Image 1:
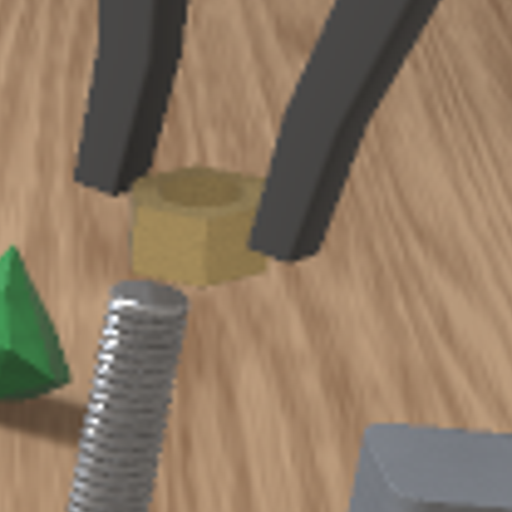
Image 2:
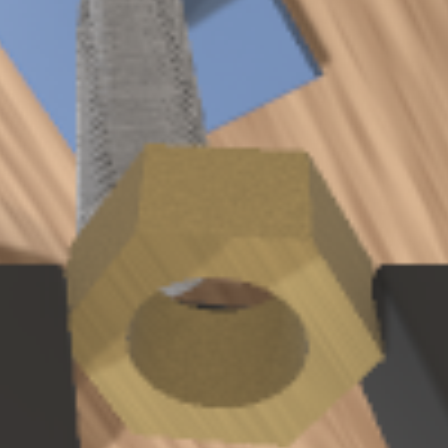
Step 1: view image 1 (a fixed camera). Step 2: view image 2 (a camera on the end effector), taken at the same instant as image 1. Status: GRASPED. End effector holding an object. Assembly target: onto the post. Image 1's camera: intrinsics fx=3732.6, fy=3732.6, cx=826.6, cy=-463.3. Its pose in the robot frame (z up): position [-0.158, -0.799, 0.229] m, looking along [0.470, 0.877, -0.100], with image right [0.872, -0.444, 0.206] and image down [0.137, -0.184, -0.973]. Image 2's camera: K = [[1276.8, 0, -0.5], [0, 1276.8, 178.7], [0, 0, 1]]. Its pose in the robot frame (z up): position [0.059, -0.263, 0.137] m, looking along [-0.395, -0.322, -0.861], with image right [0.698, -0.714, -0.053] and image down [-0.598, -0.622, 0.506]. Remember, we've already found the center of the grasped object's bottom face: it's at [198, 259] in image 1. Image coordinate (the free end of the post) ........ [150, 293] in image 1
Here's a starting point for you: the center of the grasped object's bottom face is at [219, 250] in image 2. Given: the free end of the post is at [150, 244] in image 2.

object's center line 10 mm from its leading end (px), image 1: [201, 193]
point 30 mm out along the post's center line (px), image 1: [190, 93]
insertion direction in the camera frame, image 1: [-0.21, 0.97, 0.10]
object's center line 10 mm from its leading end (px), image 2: [216, 343]
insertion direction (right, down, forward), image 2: [0.05, -0.51, 0.86]
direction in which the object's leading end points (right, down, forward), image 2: [0.16, -0.59, 0.79]
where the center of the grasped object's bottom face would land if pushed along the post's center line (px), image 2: [212, 209]
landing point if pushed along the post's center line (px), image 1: [190, 297]
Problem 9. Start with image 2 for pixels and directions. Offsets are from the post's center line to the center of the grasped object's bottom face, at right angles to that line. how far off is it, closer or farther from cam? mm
closer, 2.5 mm
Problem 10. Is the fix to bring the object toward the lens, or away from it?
Away from the lens, 2.5 mm.
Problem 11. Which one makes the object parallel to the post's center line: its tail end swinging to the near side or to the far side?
near side
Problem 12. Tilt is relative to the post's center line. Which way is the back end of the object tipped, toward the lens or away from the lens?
Away from the lens
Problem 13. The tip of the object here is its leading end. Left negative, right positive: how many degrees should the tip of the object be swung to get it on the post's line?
-7°
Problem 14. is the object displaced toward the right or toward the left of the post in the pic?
toward the right
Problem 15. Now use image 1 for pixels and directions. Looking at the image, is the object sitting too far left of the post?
No
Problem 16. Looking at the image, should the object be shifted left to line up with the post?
Yes
